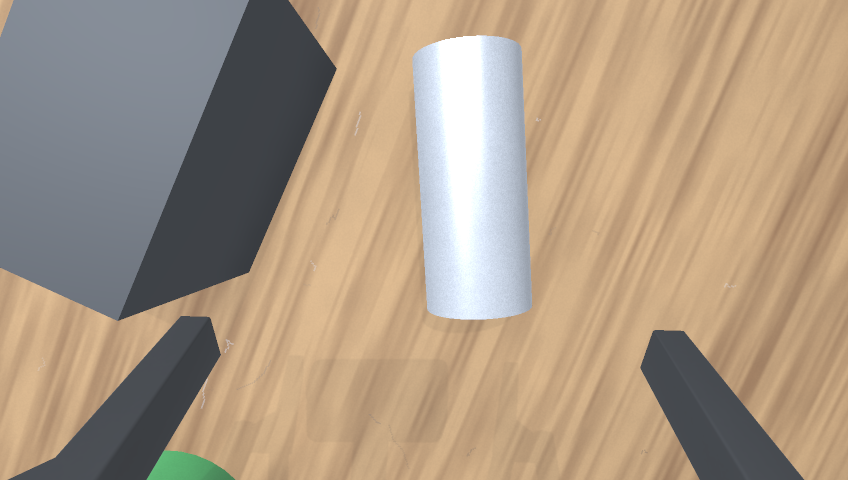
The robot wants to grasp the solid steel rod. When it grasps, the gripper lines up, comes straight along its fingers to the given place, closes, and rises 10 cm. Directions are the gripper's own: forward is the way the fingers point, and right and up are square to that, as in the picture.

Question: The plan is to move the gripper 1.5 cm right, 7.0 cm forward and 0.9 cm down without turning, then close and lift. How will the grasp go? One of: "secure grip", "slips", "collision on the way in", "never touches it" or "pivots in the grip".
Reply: slips

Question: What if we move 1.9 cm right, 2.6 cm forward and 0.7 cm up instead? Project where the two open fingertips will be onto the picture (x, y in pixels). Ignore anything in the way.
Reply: (337, 242) and (691, 252)

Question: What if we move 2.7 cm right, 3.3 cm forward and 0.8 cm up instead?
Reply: (375, 227) and (713, 235)
